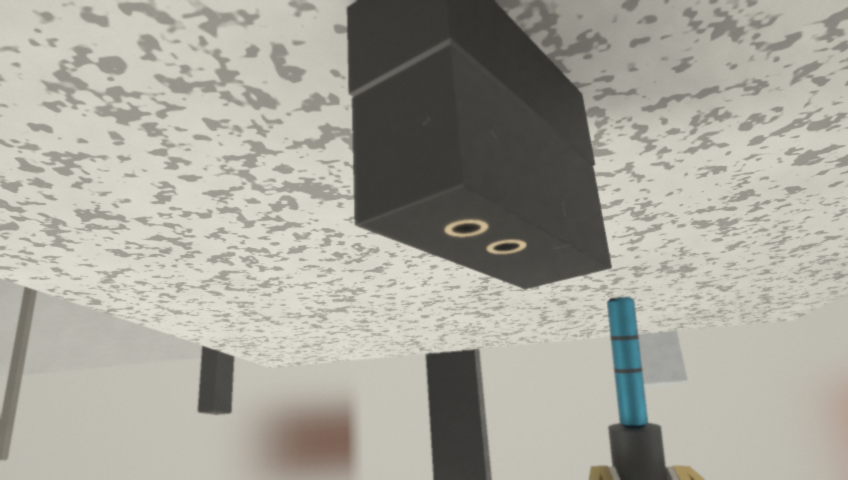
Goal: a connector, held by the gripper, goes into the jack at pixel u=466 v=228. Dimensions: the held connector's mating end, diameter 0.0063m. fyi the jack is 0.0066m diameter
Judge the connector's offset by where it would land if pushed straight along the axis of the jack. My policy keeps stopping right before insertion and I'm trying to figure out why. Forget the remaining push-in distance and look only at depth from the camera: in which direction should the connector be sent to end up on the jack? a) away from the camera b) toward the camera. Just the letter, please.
b

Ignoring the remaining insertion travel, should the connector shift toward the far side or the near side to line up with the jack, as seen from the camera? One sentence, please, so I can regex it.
It should shift toward the near side.

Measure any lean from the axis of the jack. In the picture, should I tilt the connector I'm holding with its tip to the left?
Yes

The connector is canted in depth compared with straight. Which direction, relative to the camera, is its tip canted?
Toward the camera

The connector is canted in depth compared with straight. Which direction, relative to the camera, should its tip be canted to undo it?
Away from the camera

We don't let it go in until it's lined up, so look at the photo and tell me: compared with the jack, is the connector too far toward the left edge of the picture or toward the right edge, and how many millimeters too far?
Toward the right edge, 32.1 mm

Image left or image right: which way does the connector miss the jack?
Image right

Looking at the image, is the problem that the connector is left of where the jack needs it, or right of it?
It's right of it.
